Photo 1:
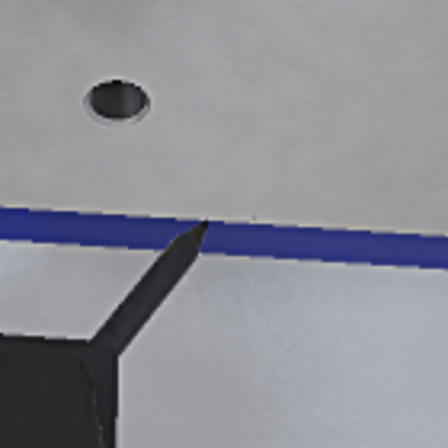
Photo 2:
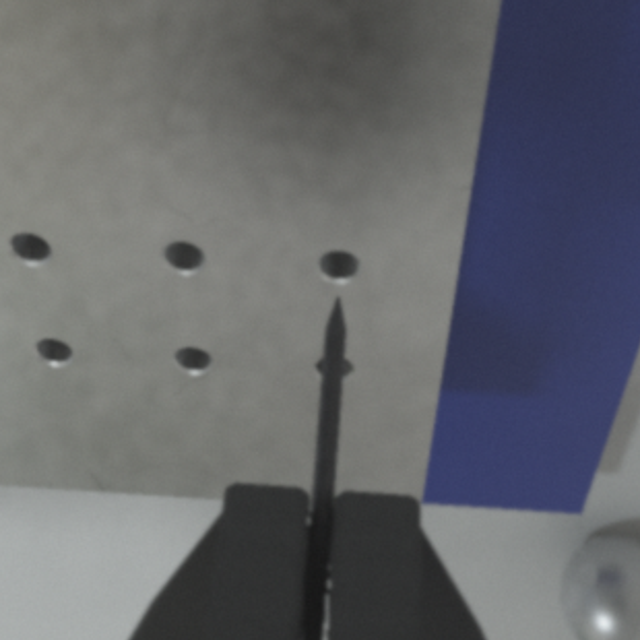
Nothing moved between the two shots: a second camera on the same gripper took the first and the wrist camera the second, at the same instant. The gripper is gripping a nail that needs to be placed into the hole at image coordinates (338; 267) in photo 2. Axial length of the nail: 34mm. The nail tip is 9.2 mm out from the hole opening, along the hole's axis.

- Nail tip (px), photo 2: (338, 296)
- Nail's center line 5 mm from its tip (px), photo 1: (164, 274)

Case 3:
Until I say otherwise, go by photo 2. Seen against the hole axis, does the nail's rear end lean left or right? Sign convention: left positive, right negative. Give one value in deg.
1

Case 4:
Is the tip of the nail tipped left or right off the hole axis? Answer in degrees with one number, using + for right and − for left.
1
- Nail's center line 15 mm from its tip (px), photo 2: (323, 487)

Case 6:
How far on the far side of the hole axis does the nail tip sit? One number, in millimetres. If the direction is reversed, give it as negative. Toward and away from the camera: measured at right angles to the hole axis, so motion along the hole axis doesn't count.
-5.6

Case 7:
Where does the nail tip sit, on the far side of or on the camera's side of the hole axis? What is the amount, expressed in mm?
5.6 mm to the camera's side
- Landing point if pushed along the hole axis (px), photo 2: (342, 223)
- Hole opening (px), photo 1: (117, 104)
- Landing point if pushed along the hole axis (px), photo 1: (201, 110)
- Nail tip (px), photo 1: (207, 221)

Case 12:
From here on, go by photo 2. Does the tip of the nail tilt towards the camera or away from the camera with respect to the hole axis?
Towards
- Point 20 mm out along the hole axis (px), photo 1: (114, 371)

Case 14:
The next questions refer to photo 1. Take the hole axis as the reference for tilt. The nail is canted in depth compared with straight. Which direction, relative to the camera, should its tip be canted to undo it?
Toward the camera

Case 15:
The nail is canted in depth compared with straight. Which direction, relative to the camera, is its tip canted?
Away from the camera
